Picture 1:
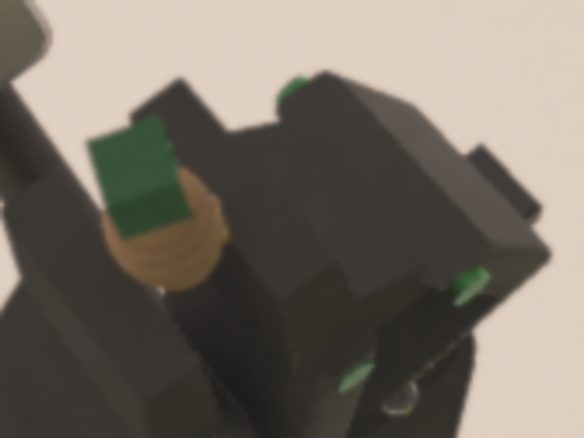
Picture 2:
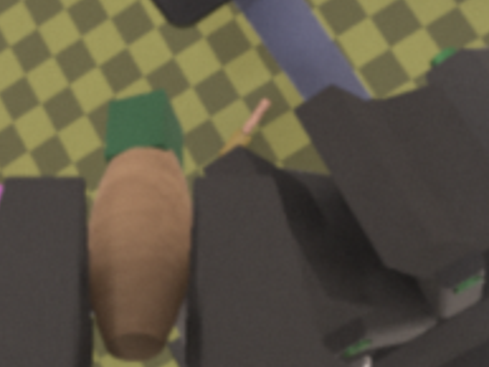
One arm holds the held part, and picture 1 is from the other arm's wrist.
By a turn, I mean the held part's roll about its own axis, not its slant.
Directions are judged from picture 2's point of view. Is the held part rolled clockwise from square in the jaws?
No
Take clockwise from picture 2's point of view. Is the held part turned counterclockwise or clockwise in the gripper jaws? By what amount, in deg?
Counterclockwise, 20.1 degrees
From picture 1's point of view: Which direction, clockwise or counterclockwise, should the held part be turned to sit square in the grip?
Counterclockwise
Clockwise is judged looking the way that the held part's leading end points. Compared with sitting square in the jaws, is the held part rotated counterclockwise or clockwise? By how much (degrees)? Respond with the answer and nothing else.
Counterclockwise, 20.1 degrees
